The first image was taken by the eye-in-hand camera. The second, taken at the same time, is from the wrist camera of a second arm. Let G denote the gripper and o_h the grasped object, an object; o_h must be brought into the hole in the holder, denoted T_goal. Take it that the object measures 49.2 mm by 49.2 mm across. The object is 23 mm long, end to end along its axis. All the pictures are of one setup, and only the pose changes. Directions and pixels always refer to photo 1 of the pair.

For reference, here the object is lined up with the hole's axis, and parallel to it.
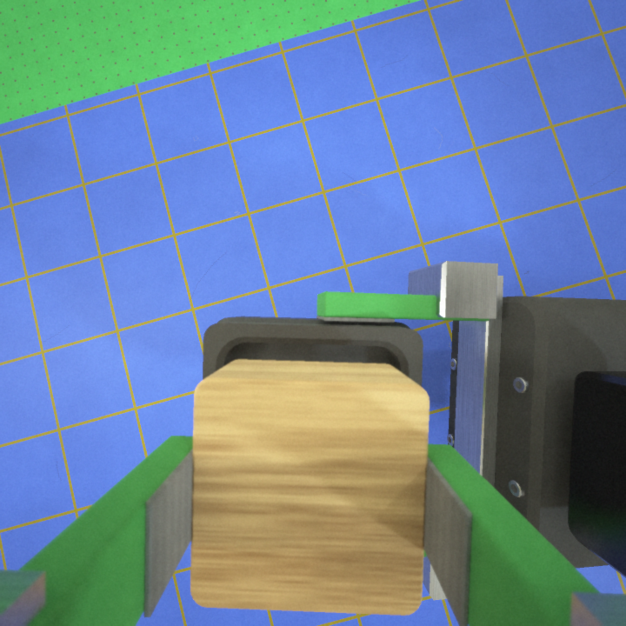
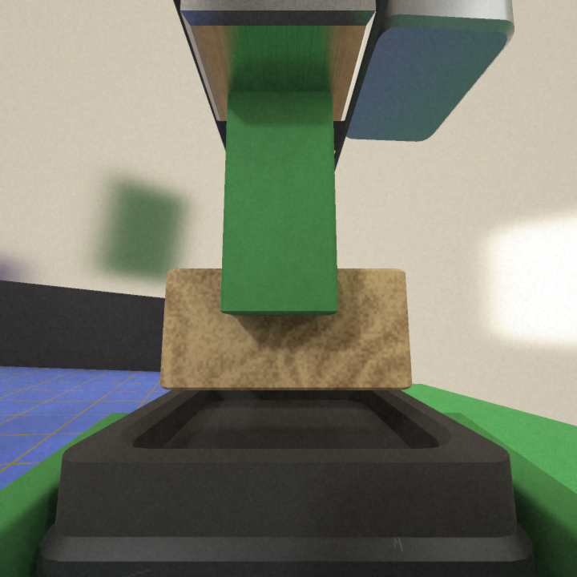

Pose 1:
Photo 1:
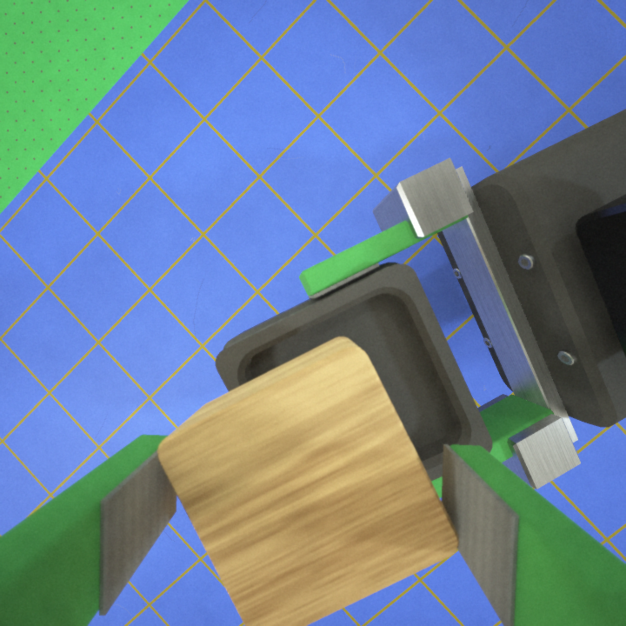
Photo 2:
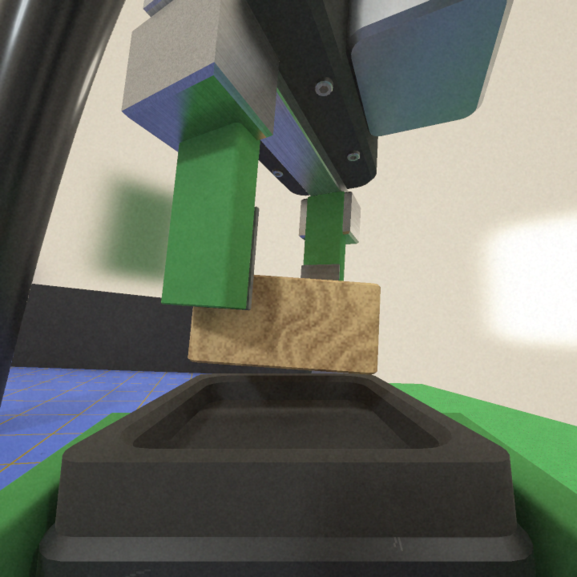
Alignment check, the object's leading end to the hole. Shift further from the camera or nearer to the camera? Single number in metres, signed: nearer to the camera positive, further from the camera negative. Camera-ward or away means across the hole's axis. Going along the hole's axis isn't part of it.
0.006
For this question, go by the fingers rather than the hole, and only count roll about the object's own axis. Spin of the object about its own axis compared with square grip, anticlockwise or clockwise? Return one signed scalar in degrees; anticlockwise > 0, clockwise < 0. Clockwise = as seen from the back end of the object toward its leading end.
28.5
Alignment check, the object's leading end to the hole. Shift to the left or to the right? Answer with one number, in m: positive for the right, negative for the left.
0.015

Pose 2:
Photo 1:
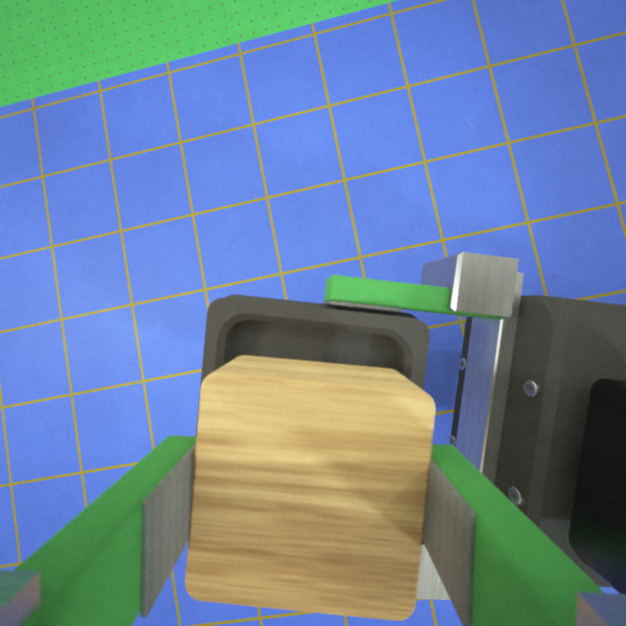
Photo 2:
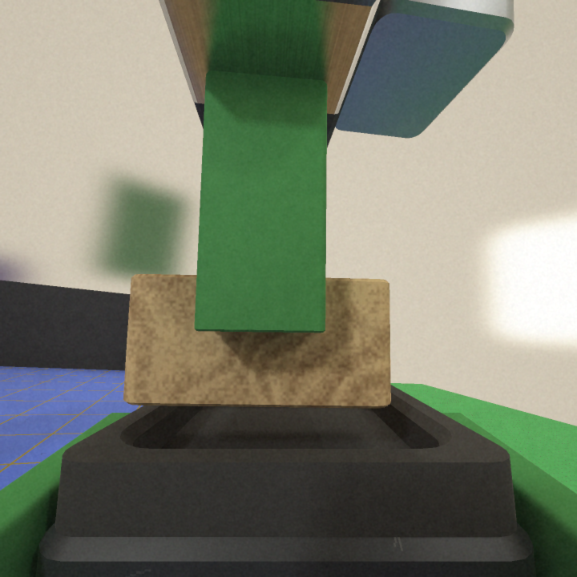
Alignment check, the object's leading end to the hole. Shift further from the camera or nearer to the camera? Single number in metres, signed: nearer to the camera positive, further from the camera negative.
0.005
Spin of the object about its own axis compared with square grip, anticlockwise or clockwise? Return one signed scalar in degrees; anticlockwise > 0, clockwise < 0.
-3.6
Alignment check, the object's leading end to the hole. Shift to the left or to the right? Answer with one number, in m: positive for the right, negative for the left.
-0.003
